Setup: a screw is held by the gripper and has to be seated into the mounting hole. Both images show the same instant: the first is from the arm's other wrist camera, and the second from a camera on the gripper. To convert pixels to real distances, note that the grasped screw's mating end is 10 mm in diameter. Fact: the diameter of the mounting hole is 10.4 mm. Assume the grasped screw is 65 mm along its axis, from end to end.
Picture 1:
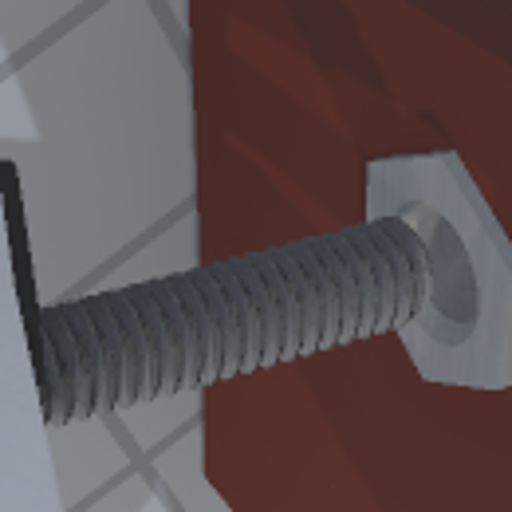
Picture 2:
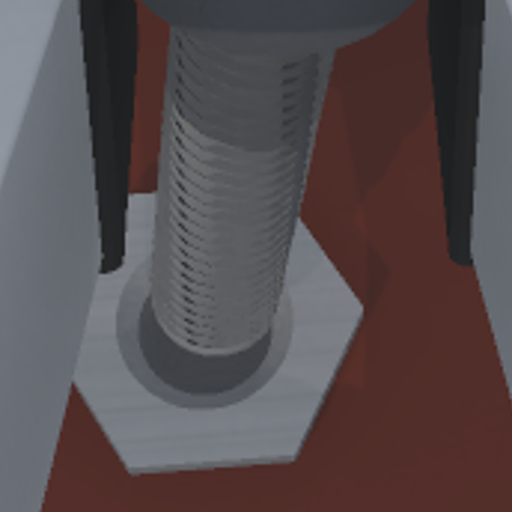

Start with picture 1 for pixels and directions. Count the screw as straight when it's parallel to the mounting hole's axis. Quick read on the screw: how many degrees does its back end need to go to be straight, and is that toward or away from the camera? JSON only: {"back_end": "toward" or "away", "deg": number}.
{"back_end": "away", "deg": 3}

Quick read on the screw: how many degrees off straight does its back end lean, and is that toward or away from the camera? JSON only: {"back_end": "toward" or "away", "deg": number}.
{"back_end": "toward", "deg": 3}

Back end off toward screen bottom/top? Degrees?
Toward screen top, 4°

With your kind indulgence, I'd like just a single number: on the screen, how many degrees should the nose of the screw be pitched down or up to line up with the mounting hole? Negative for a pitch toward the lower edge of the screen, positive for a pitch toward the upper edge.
+4°

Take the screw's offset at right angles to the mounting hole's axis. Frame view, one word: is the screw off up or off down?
up
